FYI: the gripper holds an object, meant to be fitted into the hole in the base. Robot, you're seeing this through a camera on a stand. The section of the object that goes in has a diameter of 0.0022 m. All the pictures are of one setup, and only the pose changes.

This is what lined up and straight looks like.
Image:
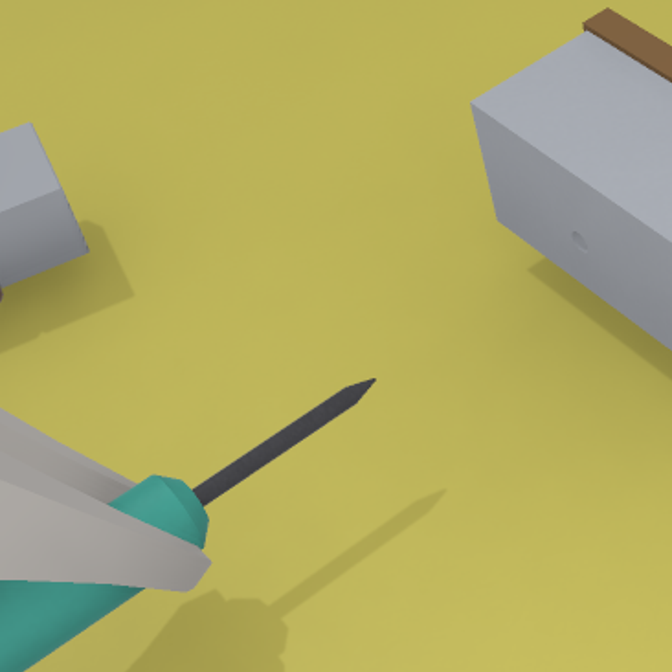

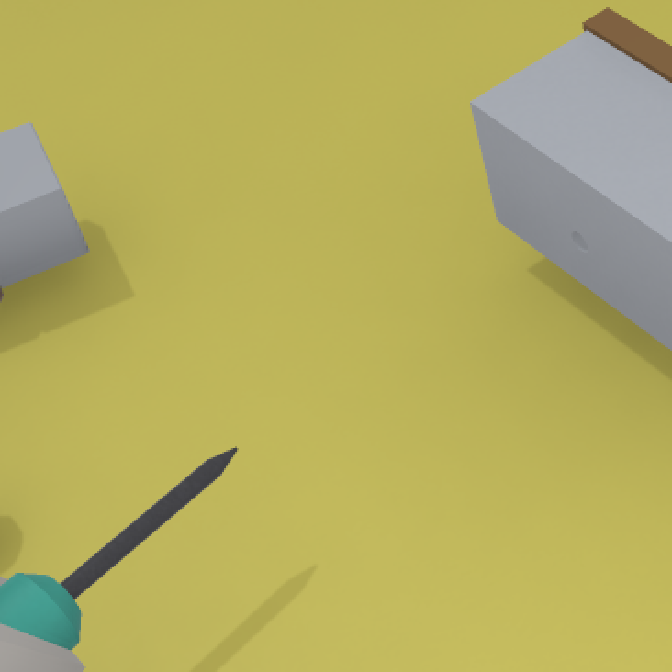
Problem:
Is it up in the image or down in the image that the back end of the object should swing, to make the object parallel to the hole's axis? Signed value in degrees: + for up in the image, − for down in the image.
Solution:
6
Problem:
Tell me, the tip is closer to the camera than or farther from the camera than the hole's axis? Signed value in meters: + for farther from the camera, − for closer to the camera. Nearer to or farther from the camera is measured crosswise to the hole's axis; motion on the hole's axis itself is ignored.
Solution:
0.0010
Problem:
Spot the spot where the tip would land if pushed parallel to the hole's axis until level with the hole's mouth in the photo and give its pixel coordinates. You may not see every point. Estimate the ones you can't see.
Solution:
(566, 228)
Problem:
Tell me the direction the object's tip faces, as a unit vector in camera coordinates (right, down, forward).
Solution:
[0.62, -0.59, 0.52]
